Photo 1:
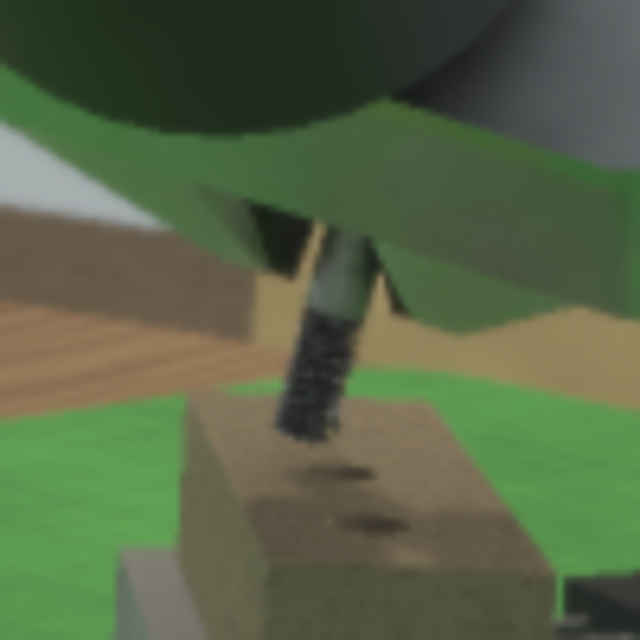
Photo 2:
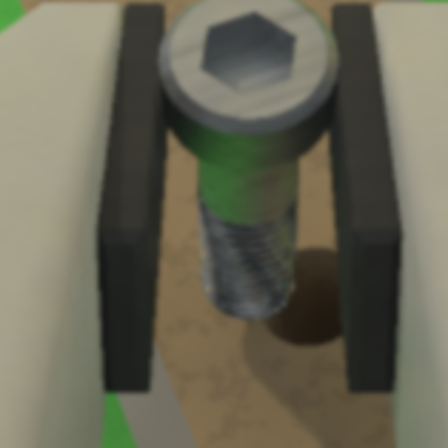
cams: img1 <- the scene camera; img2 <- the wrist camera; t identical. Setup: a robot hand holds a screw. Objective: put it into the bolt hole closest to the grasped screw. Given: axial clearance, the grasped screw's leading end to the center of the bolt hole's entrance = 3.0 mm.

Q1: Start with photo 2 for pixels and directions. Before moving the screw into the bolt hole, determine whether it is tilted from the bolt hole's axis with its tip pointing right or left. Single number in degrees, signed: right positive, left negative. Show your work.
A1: Tip at (248, 280)
20 mm back along its center line: (248, 102)
If it were straight, that would be at (170, 109)
The difference has a component of 74.4 px right
At about 18.68 px/mm, that's 74.4 / 18.68 = 4.0 mm
Its tail end leans asin(4.0 / 20) = 12° that way, so its tip points left
=> -12

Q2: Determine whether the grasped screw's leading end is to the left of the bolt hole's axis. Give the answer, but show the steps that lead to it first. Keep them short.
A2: Tip at (248, 280), bolt hole at (312, 296)
Gap along the axis ≈ 3.0 mm
Pushed straight in, it lands at (257, 301)
Its miss has a component of 52.2 px left
Scale that way ≈ 15.69 px/mm
Offset = 52.2 / 15.69 = 3.3 mm
=> Yes
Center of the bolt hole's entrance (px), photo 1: (337, 471)
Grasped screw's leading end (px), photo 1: (301, 434)
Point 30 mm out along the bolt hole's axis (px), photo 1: (356, 140)
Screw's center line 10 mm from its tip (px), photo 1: (330, 329)
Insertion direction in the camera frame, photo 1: [-0.05, 1.00, 0.08]
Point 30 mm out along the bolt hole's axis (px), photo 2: (205, 25)
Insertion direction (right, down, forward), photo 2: [0.21, 0.54, 0.82]
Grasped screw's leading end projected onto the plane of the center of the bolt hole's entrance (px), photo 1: (299, 467)
